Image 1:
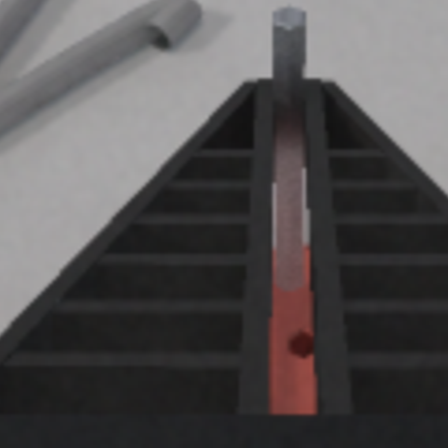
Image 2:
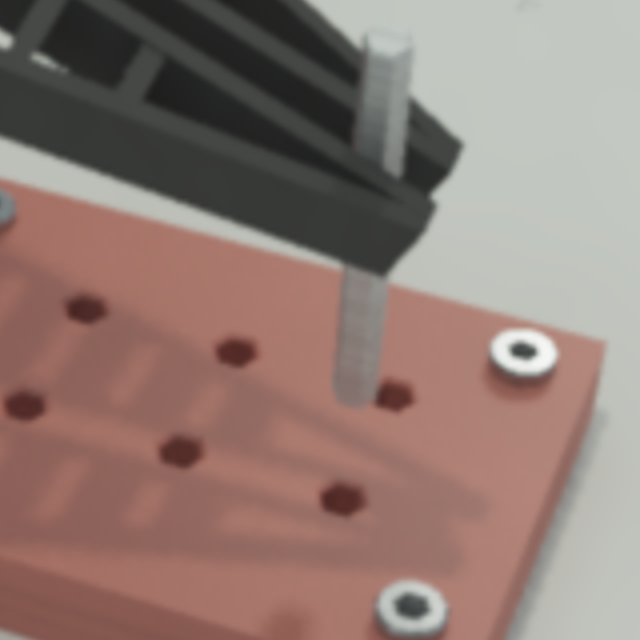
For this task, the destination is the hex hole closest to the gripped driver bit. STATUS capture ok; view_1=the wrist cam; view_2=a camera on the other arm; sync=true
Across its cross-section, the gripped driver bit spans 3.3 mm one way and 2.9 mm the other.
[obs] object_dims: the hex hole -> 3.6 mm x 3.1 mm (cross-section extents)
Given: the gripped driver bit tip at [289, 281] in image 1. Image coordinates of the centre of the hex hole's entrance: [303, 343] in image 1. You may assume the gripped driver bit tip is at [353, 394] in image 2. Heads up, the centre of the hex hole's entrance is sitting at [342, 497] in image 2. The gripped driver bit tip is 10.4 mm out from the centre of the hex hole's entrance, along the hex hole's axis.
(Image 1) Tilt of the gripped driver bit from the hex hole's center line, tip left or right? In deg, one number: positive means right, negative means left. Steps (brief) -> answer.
Tip at [289, 281]
30 mm back along its center line: [289, 58]
If it were straight, that would be at [239, 68]
The difference has a component of 50.2 px right
At about 11.07 px/mm, that's 50.2 / 11.07 = 4.5 mm
Its top leans asin(4.5 / 30) = 9° that way, so its tip points left
So: -9
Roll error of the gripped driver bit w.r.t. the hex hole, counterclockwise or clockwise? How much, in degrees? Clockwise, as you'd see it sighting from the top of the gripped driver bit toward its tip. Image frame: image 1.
Unclear from this view: somewhere between 17 degrees clockwise and 12 degrees counterclockwise. A closer look or another angle would help.
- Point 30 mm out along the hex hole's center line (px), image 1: [258, 149]
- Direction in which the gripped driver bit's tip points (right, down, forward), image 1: [0.01, 0.79, 0.61]
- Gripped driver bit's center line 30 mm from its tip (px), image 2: [383, 96]
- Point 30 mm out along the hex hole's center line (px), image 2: [377, 179]
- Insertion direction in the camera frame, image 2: [-0.01, 0.75, 0.66]
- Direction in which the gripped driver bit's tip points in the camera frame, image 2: [0.02, 0.64, 0.77]
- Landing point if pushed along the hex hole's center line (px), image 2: [342, 497]
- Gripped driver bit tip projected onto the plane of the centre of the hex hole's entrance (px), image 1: [303, 343]
